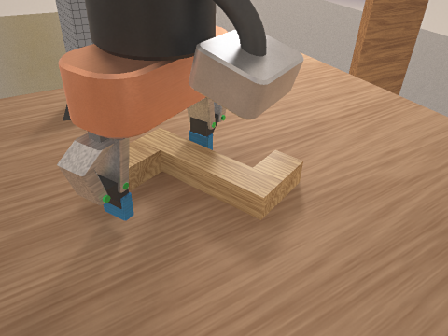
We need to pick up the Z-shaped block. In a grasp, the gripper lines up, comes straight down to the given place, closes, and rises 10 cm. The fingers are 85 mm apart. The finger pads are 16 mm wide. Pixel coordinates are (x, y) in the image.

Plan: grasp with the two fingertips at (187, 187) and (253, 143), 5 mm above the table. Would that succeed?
Yes
